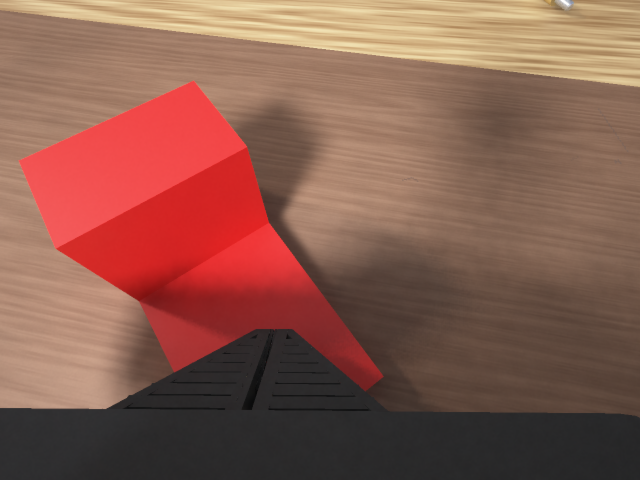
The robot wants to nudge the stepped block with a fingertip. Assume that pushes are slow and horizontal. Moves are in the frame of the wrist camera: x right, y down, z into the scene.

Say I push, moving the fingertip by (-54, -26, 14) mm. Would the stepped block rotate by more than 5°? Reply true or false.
true

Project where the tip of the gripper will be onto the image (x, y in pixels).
(129, 254)

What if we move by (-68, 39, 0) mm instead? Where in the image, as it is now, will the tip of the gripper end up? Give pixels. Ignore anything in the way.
(66, 454)

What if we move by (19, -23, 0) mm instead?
(332, 263)

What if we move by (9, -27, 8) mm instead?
(302, 252)

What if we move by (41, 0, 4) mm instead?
(396, 331)
